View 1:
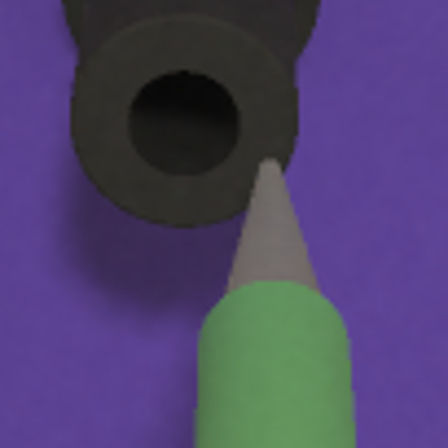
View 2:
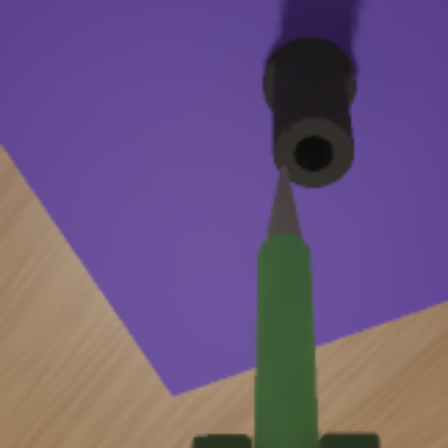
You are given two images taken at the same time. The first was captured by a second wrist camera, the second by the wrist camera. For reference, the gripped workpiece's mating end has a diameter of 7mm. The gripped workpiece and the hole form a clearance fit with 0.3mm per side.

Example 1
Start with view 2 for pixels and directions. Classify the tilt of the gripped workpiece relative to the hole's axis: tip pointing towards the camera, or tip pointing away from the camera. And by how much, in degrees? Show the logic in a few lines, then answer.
If it were straight, the gripped workpiece would be seen about 30° from end-on
It's seen about 30° from end-on
Its back end leans 30 - 30 = 0°
=> 0°
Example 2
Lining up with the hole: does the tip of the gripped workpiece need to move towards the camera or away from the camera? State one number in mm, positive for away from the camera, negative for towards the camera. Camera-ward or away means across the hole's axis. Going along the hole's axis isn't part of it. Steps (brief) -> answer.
View 2: tip at (283, 169), hole at (313, 153)
View 1: tip at (269, 169), hole at (183, 124)
Let g be the gap along the axis, d the offset away from view 2's camera, and s the offset to the right in view 2
s ≈ -5.7 mm
In view 2 it looks 2.5 mm out along the axis: 0.49 g + 0.87 d + 0.02 s = 2.5
In view 1 it looks 2.6 mm out along the axis: 0.36 g - 0.93 d + 0.1 s = 2.6
Solving: g = 6.7 mm, d = -0.8 mm
=> 0.8
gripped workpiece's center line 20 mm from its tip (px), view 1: (272, 294)
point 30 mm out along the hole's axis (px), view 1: (174, 308)
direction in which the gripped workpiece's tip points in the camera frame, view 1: [-0.02, -0.42, 0.91]
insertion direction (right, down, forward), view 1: [-0.02, -0.42, 0.91]
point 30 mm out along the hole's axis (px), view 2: (319, 242)
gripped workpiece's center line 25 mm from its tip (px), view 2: (284, 246)
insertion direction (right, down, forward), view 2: [-0.02, -0.62, 0.79]
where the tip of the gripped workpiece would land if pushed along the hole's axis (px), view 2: (283, 151)
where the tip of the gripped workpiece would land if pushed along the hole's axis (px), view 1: (269, 132)
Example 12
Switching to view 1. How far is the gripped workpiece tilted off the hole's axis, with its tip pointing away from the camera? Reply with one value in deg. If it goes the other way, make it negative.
0
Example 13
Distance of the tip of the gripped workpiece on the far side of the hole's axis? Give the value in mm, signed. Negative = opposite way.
0.4
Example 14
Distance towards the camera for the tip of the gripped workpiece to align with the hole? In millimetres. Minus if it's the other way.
0.4
